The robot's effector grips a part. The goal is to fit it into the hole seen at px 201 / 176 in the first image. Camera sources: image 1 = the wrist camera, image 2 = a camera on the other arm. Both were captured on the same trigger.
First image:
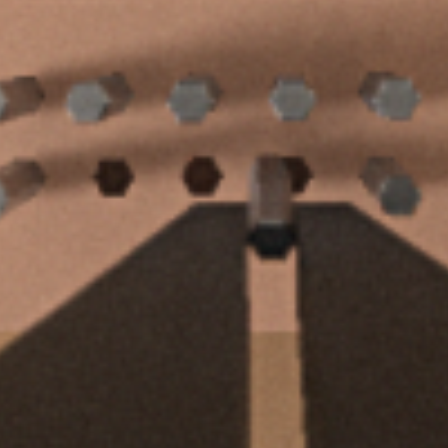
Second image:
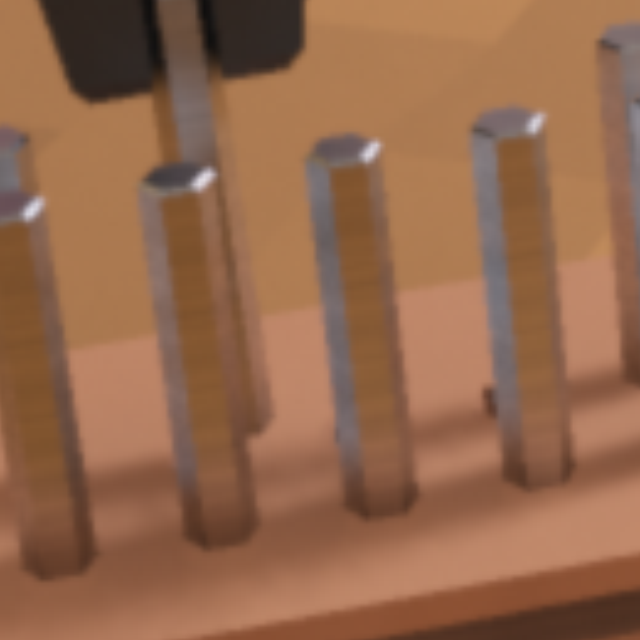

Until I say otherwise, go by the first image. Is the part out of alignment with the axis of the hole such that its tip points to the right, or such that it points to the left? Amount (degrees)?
left, 1°
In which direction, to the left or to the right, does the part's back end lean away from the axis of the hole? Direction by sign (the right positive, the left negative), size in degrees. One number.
+1
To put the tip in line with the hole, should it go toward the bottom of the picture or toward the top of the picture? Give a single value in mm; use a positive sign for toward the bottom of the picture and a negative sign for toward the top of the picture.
+0.8
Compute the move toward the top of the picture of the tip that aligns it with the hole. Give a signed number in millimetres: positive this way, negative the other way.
-0.8
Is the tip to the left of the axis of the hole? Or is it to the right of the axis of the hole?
right
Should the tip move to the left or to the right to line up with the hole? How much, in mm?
left, 7.6 mm
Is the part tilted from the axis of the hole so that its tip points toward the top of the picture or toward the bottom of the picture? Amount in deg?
up, 8°
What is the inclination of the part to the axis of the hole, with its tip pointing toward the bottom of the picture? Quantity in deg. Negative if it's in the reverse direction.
-8
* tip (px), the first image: (268, 171)
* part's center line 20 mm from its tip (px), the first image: (271, 215)
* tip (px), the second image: (240, 429)
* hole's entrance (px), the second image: (356, 427)
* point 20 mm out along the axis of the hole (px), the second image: (324, 152)
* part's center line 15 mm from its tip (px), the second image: (206, 211)
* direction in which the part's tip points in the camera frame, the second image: [0.12, 0.96, 0.25]
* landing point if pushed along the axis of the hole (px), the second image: (243, 452)
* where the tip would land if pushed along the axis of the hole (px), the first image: (268, 170)
